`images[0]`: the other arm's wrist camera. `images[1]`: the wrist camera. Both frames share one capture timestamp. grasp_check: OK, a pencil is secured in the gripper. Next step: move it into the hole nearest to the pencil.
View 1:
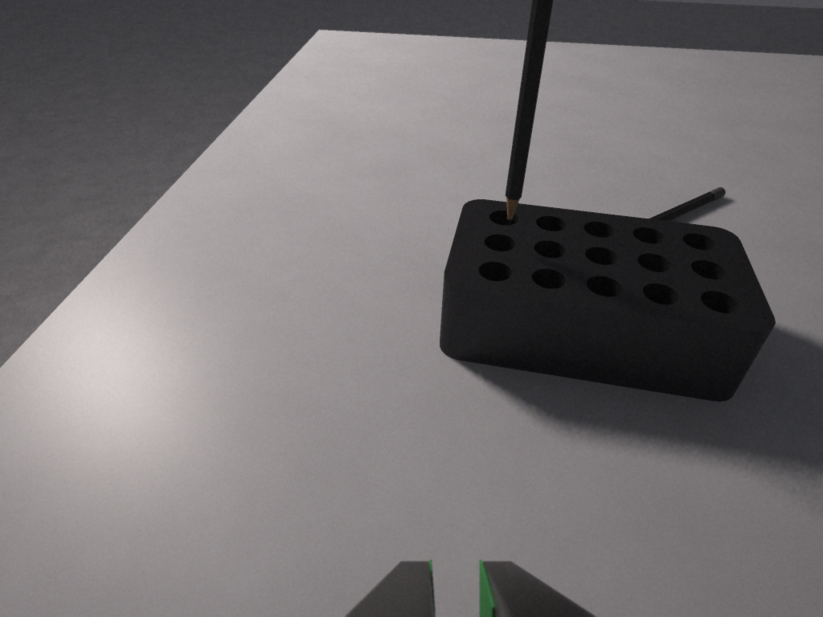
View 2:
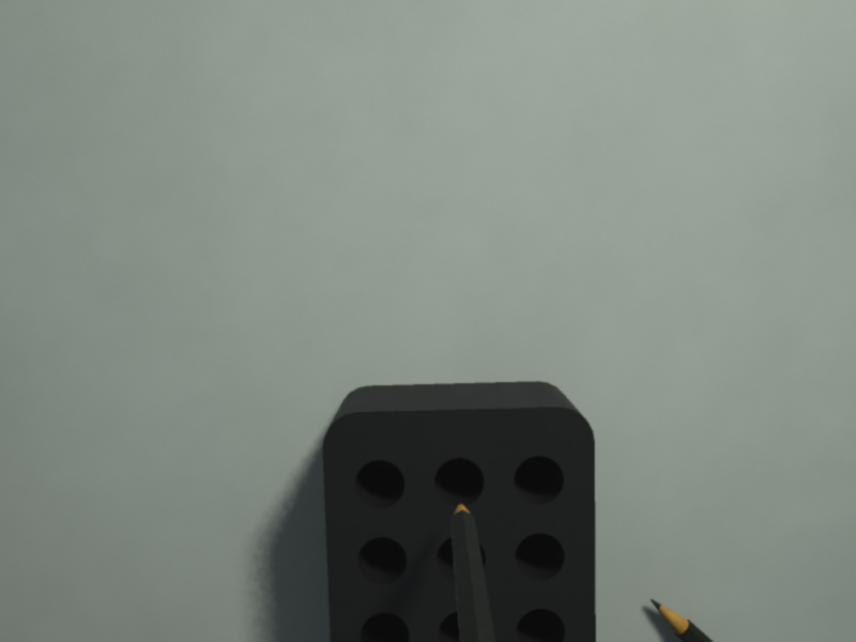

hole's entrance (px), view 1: [499, 242]
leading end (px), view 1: [508, 225]
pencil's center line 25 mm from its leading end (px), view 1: [516, 176]
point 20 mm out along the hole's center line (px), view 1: [504, 205]
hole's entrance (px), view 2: [459, 482]
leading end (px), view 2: [460, 503]
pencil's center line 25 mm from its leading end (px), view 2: [464, 536]
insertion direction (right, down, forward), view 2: [0.00, -0.10, 0.99]
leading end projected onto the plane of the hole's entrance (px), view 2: [458, 492]
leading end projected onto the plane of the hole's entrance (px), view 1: [506, 243]
